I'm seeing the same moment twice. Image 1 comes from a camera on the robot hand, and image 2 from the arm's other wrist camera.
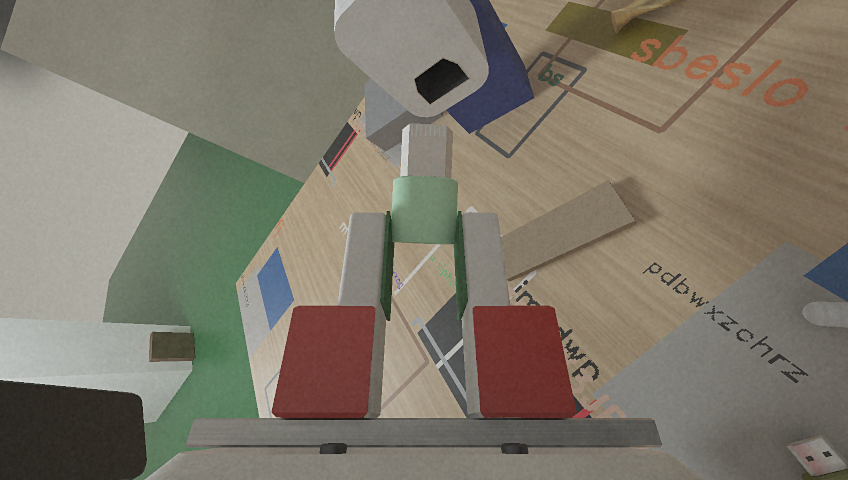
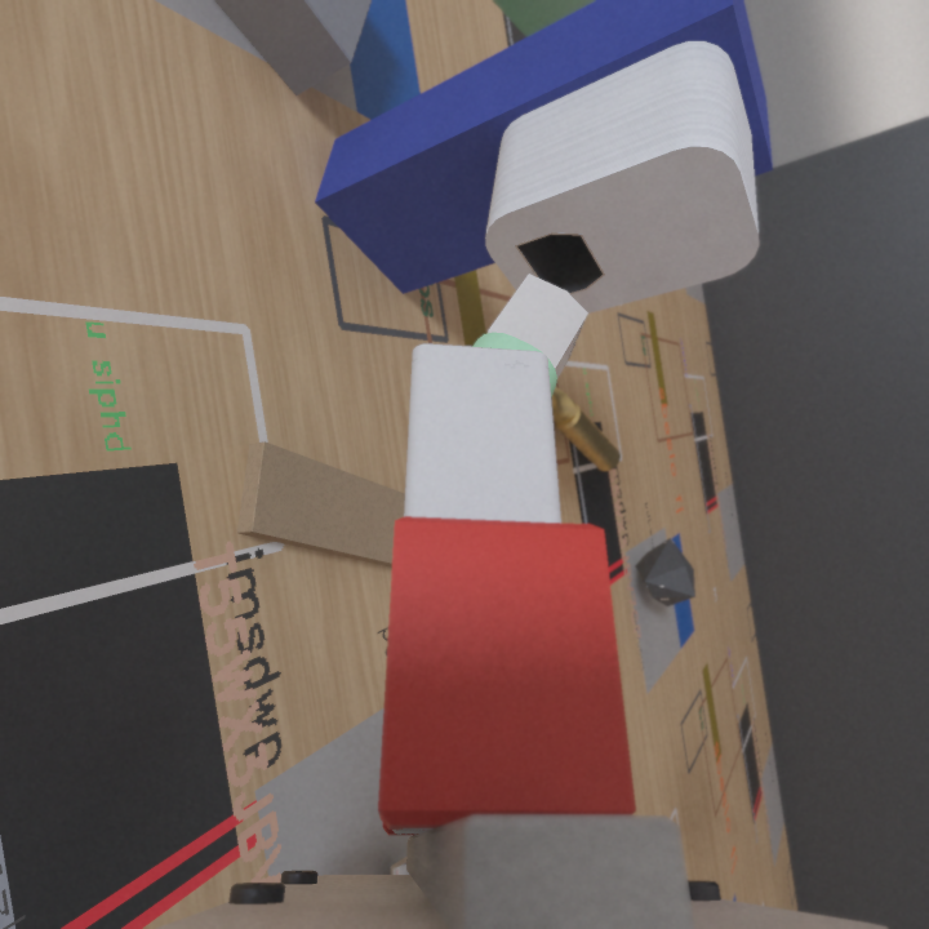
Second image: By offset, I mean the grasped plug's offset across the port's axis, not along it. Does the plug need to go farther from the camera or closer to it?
Farther from the camera, by 6.3 mm.
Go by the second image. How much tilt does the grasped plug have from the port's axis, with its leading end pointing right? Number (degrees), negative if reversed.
19
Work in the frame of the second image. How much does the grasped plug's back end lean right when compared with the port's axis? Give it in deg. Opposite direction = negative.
-19
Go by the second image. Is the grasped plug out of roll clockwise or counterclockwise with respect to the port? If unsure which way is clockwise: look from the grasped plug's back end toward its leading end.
clockwise
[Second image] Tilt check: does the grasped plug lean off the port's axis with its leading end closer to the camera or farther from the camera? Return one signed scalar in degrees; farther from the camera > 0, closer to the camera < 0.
11
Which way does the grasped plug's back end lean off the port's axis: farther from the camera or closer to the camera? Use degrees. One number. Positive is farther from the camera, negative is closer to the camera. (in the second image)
-11
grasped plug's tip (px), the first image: (427, 131)
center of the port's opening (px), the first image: (438, 80)
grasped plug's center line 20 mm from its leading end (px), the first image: (425, 188)
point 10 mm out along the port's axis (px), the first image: (442, 101)
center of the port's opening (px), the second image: (563, 264)
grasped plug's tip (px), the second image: (549, 321)
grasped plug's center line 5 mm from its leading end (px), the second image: (539, 337)
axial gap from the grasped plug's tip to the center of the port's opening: 20.3 mm
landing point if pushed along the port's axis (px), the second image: (557, 242)
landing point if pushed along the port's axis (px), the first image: (422, 87)
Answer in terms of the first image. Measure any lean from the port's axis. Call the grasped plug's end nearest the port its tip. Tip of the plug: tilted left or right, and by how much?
Right by 10°
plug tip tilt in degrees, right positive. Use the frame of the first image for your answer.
10
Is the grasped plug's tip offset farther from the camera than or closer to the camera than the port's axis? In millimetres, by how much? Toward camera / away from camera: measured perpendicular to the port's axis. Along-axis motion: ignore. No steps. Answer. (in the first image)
1.8 mm farther
